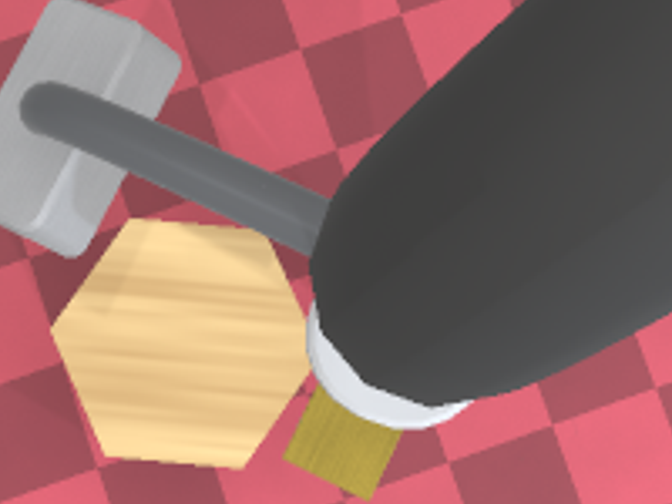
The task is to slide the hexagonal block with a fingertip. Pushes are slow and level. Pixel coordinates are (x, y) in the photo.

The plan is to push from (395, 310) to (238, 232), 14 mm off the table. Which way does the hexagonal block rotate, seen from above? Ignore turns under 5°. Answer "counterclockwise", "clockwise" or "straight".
counterclockwise
